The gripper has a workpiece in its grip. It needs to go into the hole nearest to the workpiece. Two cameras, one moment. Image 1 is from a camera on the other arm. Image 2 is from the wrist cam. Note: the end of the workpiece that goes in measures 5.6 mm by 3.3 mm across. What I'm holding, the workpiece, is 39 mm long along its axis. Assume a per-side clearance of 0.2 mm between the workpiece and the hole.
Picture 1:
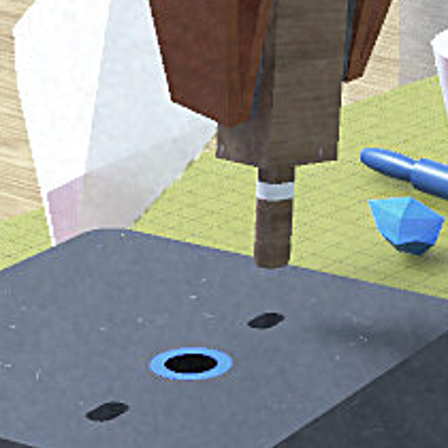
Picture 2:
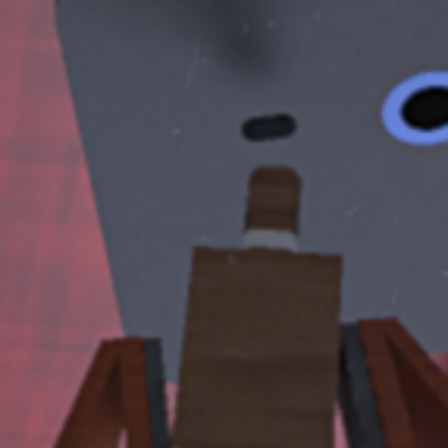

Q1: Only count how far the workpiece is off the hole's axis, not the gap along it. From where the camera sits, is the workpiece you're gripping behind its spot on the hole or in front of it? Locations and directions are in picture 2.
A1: In front
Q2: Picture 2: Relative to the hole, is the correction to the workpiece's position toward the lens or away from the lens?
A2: Away from the lens
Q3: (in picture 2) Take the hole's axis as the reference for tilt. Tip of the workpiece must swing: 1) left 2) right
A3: 1
